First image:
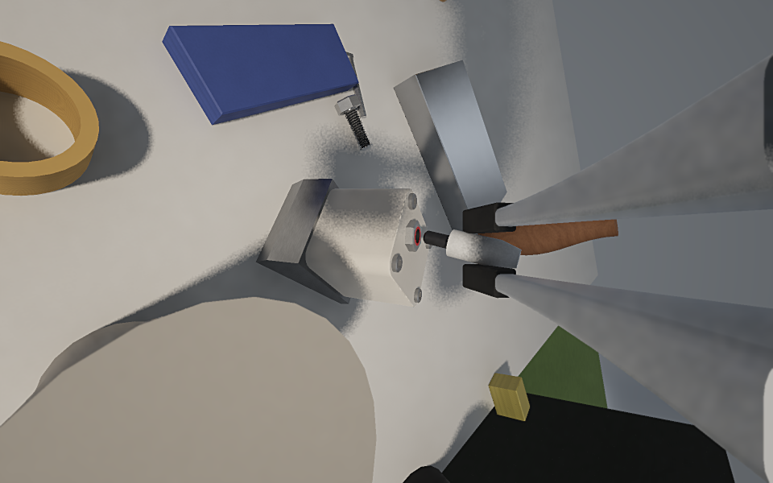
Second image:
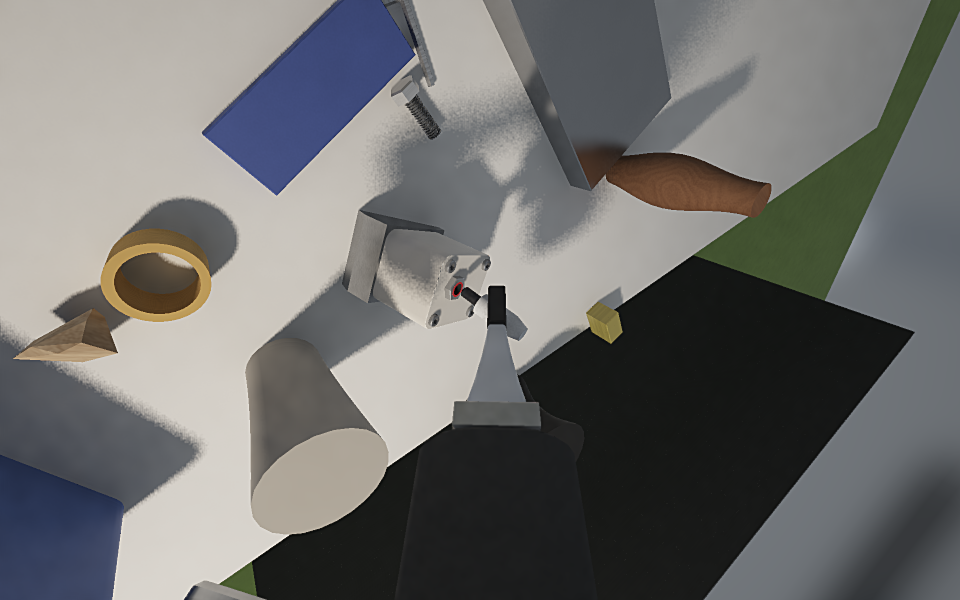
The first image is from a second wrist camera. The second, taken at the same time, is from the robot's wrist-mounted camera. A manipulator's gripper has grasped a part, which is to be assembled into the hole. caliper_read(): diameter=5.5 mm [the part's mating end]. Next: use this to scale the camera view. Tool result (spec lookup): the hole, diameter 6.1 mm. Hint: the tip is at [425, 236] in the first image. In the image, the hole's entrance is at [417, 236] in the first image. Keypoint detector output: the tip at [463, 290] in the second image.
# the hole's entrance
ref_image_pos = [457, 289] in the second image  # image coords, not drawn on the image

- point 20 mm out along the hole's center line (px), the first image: [467, 238]
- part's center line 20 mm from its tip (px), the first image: [473, 248]
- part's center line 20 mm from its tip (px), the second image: [495, 314]
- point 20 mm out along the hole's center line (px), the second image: [491, 306]
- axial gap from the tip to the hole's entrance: 2.8 mm
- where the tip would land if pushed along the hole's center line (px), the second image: [459, 288]
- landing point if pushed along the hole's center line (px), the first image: [418, 236]
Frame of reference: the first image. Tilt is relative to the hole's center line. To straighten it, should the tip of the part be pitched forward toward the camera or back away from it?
The tip should be pitched forward toward the camera.
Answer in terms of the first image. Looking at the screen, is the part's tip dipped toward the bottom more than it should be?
No
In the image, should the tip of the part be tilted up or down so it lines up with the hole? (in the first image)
down
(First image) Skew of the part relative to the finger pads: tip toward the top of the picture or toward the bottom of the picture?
up
